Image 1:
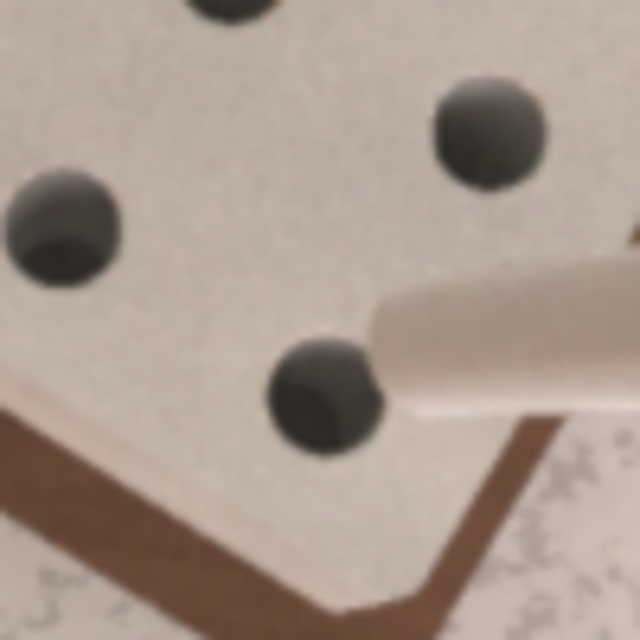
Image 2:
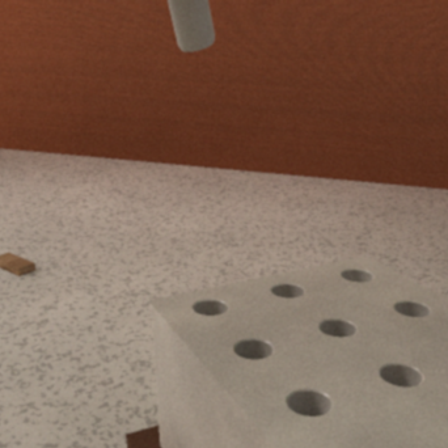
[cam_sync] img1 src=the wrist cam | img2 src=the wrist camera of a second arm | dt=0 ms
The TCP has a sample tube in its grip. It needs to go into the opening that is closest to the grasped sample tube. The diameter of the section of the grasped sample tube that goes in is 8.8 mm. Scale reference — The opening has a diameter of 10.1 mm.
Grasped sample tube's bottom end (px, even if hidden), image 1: (425, 345)
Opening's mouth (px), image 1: (326, 395)
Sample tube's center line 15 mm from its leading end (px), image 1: (526, 336)
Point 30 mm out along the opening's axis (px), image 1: (360, 359)
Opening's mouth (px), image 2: (210, 306)
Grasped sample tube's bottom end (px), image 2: (197, 45)
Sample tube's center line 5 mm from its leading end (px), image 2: (192, 21)
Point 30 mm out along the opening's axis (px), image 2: (209, 204)
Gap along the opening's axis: 66.8 mm
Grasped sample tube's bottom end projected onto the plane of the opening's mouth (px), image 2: (201, 305)
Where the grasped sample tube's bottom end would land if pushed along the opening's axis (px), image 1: (333, 428)

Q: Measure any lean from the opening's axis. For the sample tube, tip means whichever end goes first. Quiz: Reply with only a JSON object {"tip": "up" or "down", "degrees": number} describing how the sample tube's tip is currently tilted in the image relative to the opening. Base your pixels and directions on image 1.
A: {"tip": "up", "degrees": 3}

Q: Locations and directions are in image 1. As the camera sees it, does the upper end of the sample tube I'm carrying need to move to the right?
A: No

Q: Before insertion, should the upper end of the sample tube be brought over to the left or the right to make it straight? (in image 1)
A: left

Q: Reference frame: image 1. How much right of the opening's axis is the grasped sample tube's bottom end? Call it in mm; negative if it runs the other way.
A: +0.7

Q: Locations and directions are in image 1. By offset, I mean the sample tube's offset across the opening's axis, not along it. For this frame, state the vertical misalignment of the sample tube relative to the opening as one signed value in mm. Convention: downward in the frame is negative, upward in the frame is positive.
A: -2.7 mm

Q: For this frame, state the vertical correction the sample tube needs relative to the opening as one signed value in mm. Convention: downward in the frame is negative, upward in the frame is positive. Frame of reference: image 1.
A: +2.7 mm
